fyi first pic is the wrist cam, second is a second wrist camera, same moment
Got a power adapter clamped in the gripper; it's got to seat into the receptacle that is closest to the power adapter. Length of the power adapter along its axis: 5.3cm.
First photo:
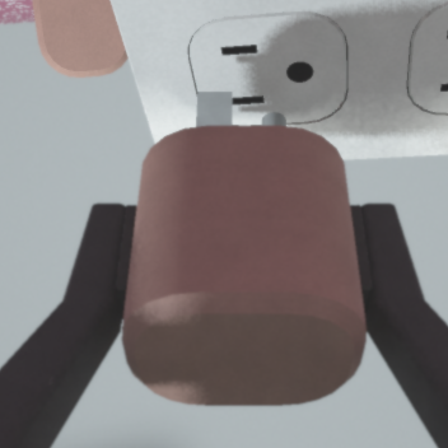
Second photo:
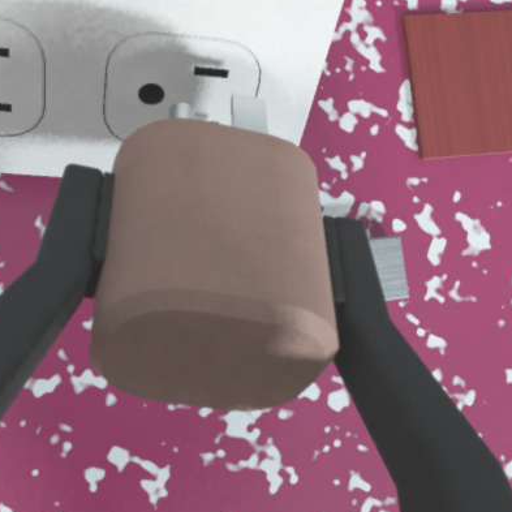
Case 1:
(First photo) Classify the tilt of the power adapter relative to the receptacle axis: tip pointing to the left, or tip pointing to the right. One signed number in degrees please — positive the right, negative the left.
-2

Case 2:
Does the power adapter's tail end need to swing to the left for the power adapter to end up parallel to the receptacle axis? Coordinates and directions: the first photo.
Yes

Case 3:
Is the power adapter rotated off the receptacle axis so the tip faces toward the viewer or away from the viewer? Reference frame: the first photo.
Away

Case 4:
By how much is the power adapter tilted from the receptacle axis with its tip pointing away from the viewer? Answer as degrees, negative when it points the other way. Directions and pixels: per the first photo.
4

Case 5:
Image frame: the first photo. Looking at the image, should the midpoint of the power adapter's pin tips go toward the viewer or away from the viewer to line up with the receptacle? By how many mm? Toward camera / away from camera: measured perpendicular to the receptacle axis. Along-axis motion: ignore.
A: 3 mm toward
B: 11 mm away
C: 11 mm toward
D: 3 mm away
A

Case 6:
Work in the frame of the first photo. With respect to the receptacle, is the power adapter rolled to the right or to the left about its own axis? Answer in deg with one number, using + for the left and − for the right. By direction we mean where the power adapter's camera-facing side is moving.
-7

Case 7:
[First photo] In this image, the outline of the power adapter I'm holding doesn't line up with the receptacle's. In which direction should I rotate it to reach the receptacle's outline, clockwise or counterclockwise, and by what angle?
Counterclockwise, 7°.

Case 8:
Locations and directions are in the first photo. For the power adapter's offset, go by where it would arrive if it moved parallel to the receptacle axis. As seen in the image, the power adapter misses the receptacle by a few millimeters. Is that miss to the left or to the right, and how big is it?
To the left, 5 mm

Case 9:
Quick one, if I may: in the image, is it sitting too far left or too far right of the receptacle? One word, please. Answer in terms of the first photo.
left
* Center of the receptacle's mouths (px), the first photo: (269, 74)
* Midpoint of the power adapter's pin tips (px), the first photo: (242, 120)
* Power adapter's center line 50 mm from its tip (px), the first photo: (243, 344)
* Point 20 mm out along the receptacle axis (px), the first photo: (267, 149)
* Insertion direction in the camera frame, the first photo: [0.04, -0.81, 0.58]
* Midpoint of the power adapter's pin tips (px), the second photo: (211, 117)
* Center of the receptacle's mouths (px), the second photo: (180, 96)
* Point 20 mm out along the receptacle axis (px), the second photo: (184, 163)
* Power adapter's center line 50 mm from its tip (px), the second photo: (212, 345)
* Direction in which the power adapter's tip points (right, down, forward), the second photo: [0.00, -0.77, 0.64]
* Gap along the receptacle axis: 9 mm
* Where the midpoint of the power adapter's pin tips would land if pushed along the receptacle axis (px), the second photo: (208, 88)
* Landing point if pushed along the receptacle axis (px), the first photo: (244, 86)
